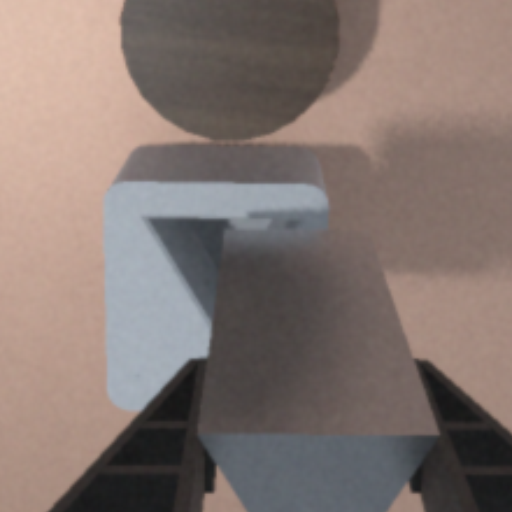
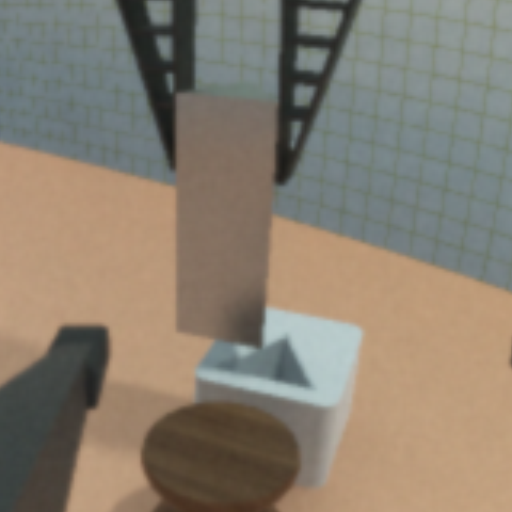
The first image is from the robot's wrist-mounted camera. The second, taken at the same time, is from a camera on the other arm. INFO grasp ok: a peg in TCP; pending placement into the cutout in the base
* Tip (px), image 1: [296, 268]
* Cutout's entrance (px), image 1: [223, 262]
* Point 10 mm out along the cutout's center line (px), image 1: [222, 276]
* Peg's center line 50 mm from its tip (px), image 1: [305, 364]
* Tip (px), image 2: [227, 328]
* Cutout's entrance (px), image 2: [271, 362]
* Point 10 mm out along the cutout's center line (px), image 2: [273, 340]
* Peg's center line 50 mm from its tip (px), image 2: [231, 205]
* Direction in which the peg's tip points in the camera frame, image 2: [0.01, 0.84, 0.54]
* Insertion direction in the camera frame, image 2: [0.01, 0.84, 0.54]
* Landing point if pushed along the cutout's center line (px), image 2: [225, 357]
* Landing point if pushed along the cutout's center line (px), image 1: [294, 249]

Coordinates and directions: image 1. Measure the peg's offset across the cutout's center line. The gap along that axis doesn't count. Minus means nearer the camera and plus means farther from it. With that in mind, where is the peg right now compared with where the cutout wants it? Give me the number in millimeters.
-3.5 mm

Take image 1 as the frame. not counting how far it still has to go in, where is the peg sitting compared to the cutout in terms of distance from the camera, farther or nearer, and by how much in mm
nearer, 3.5 mm

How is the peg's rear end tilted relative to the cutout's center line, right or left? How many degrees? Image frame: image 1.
0°

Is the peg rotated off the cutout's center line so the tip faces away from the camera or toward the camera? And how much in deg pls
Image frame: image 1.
0°
